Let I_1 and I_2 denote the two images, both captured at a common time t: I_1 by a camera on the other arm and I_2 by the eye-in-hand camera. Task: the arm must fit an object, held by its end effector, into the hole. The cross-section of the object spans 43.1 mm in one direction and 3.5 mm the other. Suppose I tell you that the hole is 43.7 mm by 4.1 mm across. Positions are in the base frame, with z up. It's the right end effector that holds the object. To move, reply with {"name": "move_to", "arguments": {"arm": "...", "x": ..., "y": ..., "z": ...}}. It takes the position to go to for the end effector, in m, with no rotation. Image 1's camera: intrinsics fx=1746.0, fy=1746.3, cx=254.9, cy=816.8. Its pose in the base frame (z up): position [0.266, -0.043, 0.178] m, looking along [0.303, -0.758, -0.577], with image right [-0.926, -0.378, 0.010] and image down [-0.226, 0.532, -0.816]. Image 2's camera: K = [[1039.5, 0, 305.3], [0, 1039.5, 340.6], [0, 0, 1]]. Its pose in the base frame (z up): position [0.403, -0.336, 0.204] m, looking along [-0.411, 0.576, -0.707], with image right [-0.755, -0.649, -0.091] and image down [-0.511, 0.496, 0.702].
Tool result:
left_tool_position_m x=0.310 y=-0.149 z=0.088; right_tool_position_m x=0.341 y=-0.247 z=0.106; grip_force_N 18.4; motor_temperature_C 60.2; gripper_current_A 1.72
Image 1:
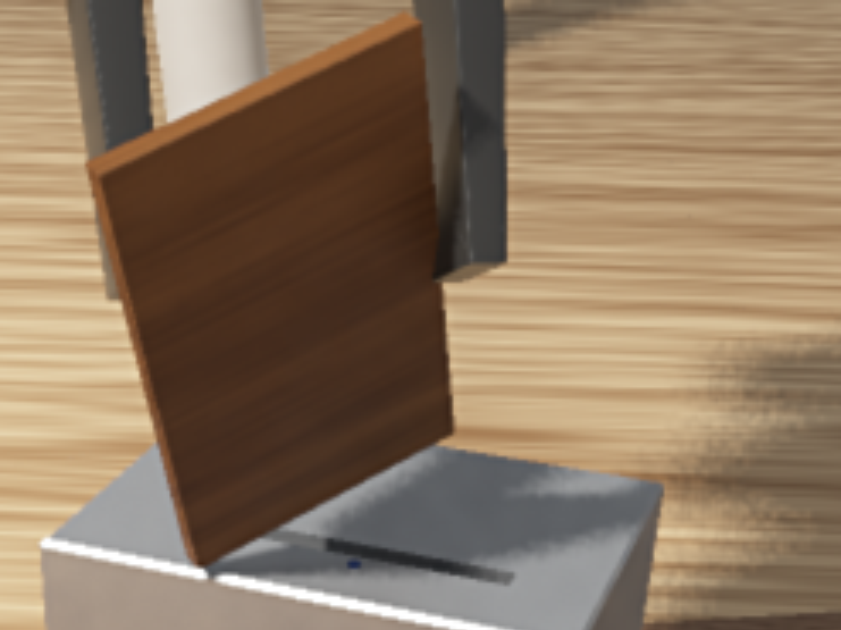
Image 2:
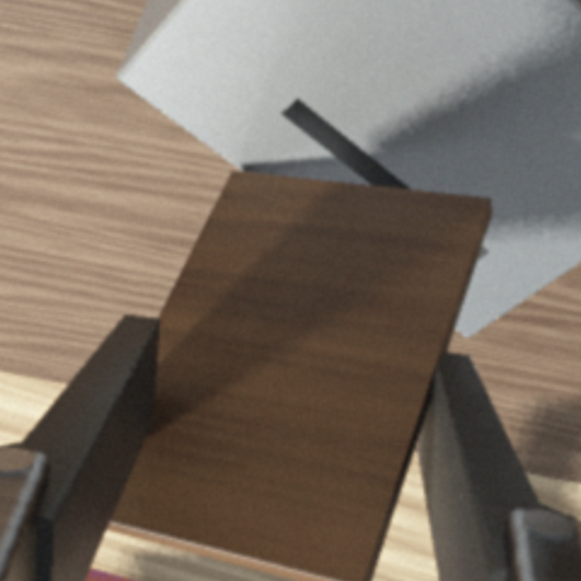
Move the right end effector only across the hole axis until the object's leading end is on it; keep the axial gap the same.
{"name": "move_to", "arguments": {"arm": "right", "x": 0.334, "y": -0.247, "z": 0.106}}
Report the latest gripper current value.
1.72 A
